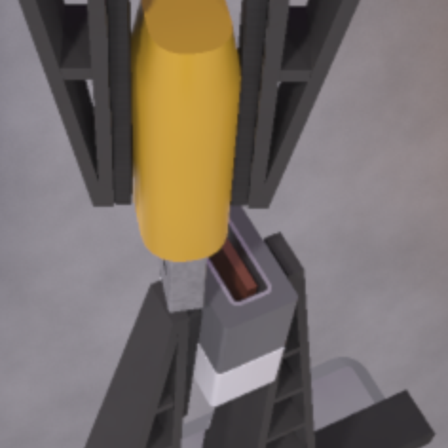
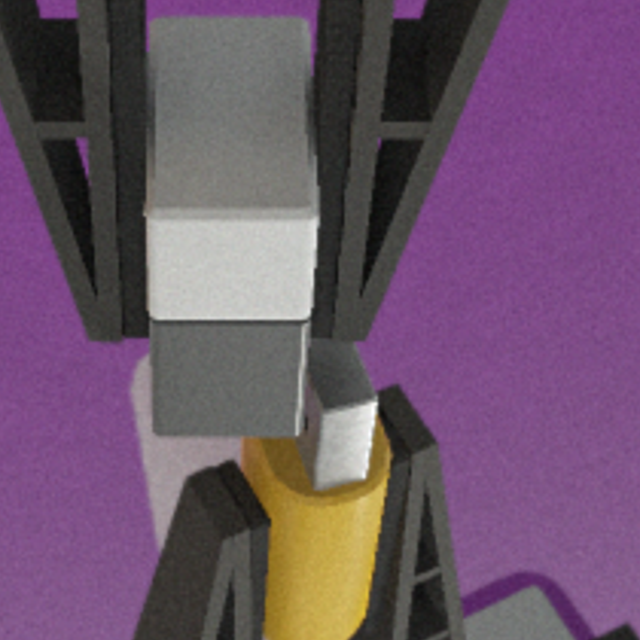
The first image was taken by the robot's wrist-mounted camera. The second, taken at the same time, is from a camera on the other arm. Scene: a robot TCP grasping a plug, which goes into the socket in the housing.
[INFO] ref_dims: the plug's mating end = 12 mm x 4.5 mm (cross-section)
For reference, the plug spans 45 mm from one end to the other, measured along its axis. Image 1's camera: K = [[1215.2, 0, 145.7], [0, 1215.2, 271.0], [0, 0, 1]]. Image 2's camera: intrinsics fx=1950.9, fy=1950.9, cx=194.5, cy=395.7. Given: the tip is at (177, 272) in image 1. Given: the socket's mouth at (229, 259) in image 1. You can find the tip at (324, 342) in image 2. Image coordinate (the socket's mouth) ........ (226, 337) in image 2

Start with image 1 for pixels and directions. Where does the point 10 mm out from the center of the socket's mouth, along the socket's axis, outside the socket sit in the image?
(236, 216)
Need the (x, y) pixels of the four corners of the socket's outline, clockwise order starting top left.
(190, 229), (224, 216), (269, 289), (235, 303)
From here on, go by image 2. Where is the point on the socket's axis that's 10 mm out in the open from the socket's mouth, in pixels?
(224, 415)
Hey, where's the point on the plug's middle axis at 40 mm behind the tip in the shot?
(301, 581)
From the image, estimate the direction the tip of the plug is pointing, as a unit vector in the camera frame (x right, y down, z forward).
[0.00, -0.53, -0.85]
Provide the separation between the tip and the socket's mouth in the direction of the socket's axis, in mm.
1.2 mm
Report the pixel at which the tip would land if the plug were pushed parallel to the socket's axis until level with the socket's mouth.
(325, 332)
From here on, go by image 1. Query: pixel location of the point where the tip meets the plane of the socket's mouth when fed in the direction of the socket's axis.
(177, 277)
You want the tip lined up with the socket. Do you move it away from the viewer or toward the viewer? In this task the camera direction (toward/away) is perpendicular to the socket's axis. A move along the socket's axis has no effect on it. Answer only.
Away
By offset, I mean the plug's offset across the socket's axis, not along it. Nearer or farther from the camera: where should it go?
farther
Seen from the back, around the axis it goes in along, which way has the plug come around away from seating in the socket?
Clockwise
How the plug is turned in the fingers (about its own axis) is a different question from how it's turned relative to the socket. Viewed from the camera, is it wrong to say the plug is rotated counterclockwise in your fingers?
No
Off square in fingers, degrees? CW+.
-11°
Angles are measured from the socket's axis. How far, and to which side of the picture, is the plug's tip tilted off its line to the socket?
3° to the right
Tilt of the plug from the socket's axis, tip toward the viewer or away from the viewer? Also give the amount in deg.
Toward, 3 deg
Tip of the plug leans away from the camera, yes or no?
No
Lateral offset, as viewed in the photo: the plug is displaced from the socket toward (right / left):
Left
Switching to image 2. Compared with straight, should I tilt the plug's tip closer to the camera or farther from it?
Farther from the camera.
